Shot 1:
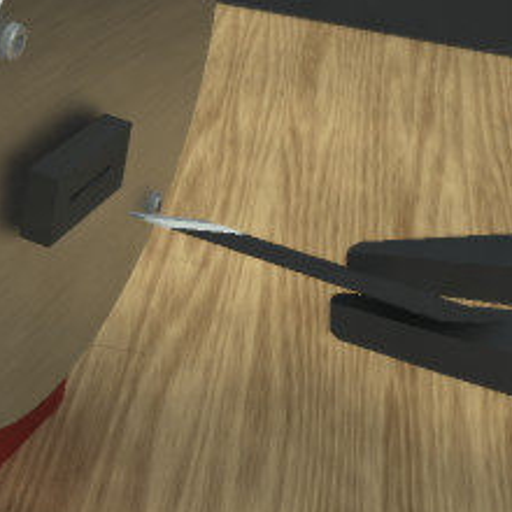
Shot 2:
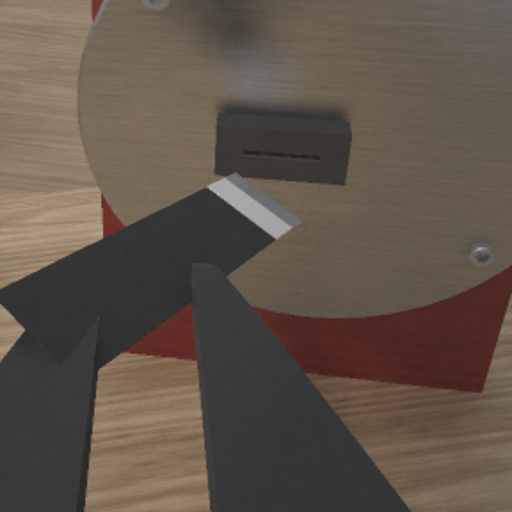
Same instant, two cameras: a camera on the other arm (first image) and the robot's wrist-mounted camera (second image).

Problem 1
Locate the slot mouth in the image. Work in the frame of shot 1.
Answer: (92, 183)
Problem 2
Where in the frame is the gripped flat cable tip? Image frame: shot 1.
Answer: (165, 217)
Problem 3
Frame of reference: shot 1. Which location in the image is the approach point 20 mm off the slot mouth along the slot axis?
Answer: (212, 226)
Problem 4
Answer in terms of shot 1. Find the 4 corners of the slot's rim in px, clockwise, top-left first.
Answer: (70, 198), (113, 163), (112, 168), (69, 203)
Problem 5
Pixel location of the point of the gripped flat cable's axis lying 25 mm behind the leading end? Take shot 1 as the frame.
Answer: (284, 256)
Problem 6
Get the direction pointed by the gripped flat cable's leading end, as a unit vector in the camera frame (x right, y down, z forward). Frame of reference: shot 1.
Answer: [-0.50, -0.14, 0.85]
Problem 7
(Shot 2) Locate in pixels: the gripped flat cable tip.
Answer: (267, 196)
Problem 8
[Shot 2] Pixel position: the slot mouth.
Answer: (281, 155)
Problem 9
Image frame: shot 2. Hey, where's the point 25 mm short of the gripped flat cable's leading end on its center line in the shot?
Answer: (191, 241)
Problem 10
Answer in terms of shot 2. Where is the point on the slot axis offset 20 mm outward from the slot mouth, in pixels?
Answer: (283, 223)
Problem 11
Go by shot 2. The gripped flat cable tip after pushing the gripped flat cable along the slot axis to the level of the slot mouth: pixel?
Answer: (267, 153)
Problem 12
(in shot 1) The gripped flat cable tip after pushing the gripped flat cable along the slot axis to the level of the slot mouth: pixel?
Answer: (84, 187)
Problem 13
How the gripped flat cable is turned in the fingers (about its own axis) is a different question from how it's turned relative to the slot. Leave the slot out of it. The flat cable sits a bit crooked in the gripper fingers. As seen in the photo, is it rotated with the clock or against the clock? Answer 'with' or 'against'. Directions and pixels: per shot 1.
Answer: with
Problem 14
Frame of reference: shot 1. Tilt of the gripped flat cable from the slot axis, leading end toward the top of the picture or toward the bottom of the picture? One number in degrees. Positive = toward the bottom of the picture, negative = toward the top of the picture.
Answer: 1
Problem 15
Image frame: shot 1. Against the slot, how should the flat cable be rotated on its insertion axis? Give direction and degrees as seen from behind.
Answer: Anticlockwise 19°
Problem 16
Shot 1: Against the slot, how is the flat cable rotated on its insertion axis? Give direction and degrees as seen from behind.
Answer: Clockwise 19°
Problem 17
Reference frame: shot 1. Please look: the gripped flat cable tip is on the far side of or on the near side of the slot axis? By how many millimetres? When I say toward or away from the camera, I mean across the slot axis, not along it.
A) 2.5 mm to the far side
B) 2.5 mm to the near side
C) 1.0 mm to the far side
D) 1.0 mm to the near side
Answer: B
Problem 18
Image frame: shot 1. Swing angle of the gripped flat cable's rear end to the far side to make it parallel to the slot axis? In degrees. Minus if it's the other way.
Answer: 32
